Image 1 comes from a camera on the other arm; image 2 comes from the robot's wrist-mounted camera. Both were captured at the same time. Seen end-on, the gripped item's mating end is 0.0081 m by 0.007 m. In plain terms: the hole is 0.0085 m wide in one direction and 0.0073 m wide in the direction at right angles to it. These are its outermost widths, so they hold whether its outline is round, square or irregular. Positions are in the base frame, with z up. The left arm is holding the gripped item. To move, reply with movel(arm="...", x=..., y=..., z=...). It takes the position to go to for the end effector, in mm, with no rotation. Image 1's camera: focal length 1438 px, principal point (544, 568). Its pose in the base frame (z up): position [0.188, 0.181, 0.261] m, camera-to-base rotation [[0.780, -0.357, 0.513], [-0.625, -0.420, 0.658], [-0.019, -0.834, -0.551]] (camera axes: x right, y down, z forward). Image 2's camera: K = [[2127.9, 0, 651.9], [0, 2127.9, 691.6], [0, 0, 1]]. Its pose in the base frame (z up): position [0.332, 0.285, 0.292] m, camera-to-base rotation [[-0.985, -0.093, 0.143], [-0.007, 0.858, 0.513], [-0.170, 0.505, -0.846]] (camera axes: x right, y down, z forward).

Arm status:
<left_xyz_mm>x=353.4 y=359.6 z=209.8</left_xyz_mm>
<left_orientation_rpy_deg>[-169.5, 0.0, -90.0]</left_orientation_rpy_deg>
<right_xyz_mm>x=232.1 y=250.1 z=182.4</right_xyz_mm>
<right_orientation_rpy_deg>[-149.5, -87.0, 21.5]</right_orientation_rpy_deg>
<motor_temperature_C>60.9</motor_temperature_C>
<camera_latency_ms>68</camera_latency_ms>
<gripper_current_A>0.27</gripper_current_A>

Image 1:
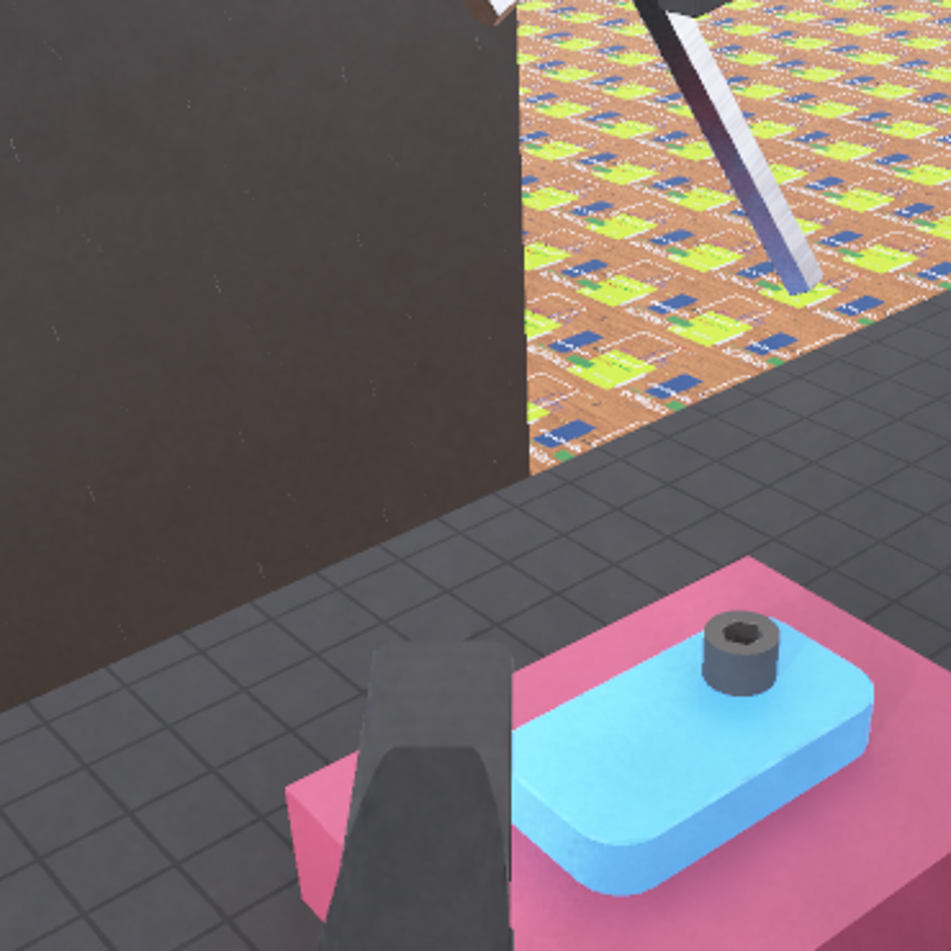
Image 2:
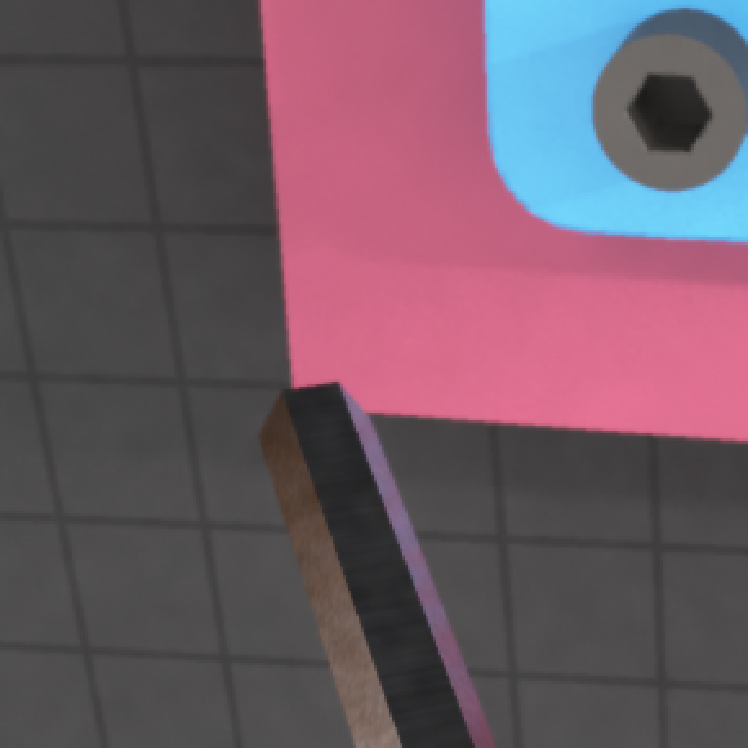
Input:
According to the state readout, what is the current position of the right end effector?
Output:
x=232.1 y=250.1 z=182.4
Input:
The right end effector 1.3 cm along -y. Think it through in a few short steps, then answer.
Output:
Now at x=232.1 y=250.1 z=182.4
Move by x=0.0 y=-13.0 z=0.0
x: 232.1 + 0.0 = 232.1
y: 250.1 - 13.0 = 237.1
z: 182.4 + 0.0 = 182.4
Final answer: movel(arm="right", x=232.1, y=237.1, z=182.4)
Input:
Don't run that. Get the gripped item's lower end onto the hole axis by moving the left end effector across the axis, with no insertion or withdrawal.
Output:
movel(arm="left", x=339.3, y=356.2, z=209.8)
